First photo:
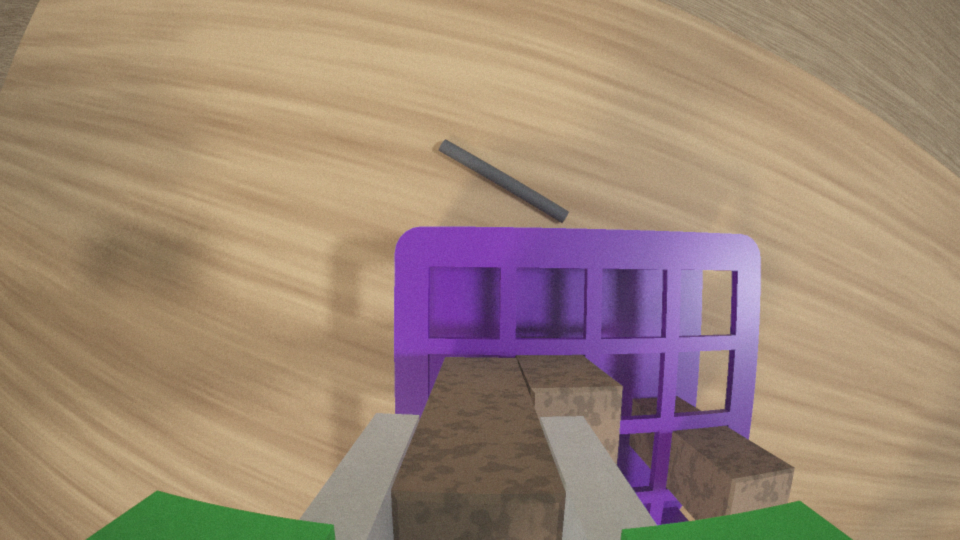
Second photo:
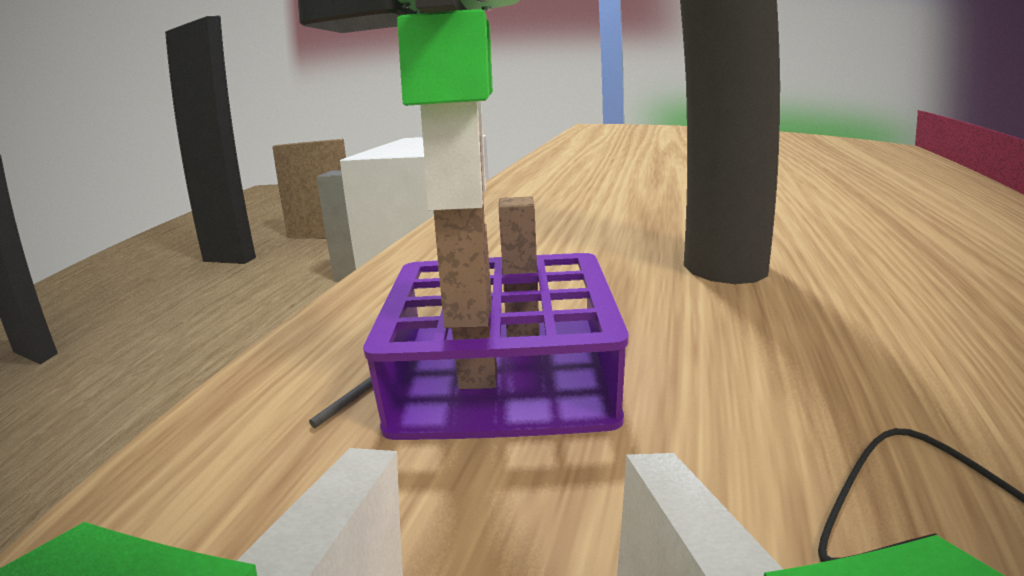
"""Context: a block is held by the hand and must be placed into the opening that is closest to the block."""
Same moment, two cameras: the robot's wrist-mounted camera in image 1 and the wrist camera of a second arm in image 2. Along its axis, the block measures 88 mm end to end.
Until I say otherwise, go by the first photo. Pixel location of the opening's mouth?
(463, 389)

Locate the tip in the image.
(480, 390)

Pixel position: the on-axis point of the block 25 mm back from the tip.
(479, 416)

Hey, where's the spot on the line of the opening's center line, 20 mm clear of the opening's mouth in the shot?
(460, 407)

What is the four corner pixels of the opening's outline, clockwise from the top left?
(427, 353), (499, 354), (498, 423), (428, 421)

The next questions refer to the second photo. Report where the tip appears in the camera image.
(467, 318)

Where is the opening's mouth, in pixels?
(468, 328)

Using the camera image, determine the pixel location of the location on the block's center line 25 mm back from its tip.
(464, 271)

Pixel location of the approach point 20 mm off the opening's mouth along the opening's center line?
(464, 290)

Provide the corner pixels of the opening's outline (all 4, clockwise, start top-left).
(448, 319), (491, 317), (489, 338), (443, 340)

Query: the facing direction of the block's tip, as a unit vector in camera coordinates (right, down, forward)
[0.04, 0.92, 0.39]

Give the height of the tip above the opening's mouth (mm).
2.7

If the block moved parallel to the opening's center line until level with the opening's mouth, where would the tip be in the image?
(468, 323)

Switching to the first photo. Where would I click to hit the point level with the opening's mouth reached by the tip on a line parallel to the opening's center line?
(480, 388)

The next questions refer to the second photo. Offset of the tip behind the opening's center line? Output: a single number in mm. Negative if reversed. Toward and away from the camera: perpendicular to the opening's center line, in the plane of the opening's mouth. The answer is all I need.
5.0

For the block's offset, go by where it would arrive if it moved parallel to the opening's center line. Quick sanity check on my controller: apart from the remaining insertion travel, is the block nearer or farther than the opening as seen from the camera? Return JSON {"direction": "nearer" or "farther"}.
{"direction": "farther"}
